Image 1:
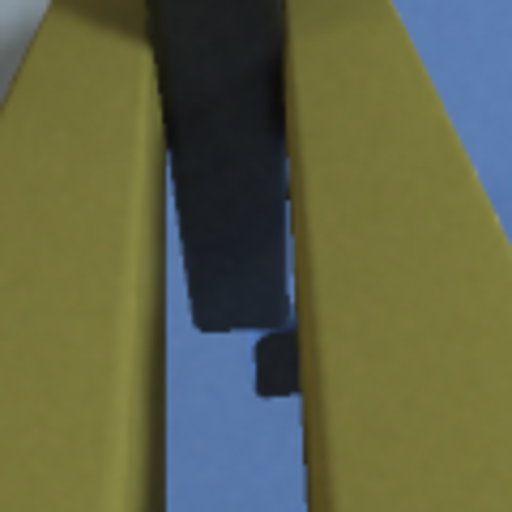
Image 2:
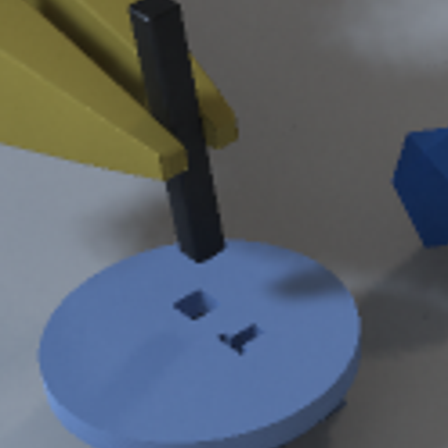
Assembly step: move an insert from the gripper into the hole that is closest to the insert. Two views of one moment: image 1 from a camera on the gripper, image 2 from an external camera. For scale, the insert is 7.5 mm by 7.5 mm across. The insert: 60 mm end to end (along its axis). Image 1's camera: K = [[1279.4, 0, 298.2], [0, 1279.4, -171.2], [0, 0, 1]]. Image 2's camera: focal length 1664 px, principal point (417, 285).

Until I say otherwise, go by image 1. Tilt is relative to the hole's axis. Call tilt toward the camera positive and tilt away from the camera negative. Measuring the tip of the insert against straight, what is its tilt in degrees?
+2°
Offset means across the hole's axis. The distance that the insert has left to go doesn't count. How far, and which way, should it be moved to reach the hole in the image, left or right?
3.1 mm right
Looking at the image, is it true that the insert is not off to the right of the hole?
Yes
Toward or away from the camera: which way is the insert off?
Away from the camera
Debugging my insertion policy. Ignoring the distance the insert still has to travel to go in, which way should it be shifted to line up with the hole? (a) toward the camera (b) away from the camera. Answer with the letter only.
a
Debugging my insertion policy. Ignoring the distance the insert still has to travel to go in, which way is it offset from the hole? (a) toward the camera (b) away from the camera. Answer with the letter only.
b
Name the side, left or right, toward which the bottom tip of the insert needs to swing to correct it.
right
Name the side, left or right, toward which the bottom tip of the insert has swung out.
left
